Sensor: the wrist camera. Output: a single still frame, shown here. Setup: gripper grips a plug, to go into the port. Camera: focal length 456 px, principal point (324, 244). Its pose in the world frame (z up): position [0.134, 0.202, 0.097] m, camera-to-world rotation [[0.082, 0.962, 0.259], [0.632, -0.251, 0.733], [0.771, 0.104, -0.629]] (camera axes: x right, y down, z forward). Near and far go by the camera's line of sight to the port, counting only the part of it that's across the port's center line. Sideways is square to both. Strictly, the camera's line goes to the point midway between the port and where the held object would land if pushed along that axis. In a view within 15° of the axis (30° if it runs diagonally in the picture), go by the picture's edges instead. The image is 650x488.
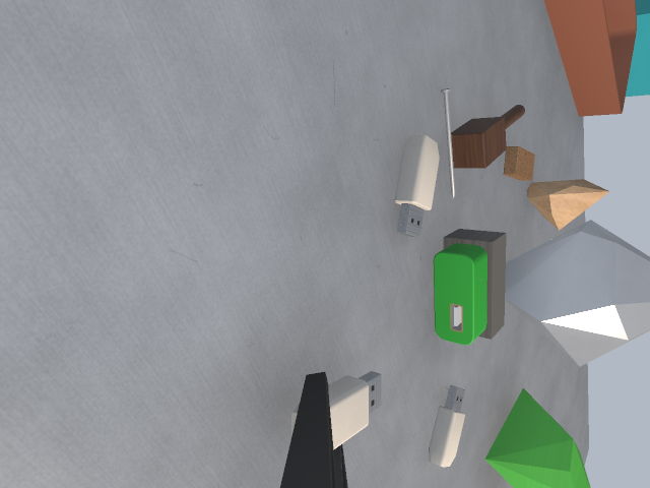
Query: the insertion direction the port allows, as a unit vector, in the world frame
[0.00, 1.00, 0.00]
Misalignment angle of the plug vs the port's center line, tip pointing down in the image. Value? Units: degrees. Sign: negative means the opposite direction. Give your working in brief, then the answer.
Tip at (376, 388)
20 mm back along its center line: (342, 409)
If it were straight, that would be at (342, 417)
The difference has a component of 6.6 px up in the image
At about 3.22 px/mm, that's 6.6 / 3.22 = 2.0 mm
Its rear end leans asin(2.0 / 20) = 6° that way, so its tip points down in the image
Final answer: 6
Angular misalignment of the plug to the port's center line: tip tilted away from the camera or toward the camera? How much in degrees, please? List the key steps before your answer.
Tip at (376, 388)
20 mm back along its center line: (342, 409)
If it were straight, that would be at (342, 417)
The difference has a component of 4.9 px toward the camera
At about 1.96 px/mm, that's 4.9 / 1.96 = 2.5 mm
Its rear end leans asin(2.5 / 20) = 7° that way, so its tip points away from the camera
Final answer: Away, 7°
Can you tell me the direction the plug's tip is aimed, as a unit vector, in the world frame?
[0.16, 0.99, -0.01]
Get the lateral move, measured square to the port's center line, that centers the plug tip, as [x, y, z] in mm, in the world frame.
[0.0, 0.0, 0.1]
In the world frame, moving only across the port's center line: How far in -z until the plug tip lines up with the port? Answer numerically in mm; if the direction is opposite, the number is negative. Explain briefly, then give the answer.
Move down in the image ≈ 0.1 mm, along [0.66, 0.00, 0.75]
Move away from the camera ≈ -0.1 mm, along [0.75, 0.00, -0.66]
z: 0.1 × 0.75 + -0.1 × -0.66 = 0.1 mm
Final answer: -0.1
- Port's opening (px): (456, 317)
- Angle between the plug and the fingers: 41°
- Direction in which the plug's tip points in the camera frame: [0.63, -0.09, 0.77]
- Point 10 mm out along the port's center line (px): (447, 326)
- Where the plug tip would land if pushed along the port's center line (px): (456, 317)
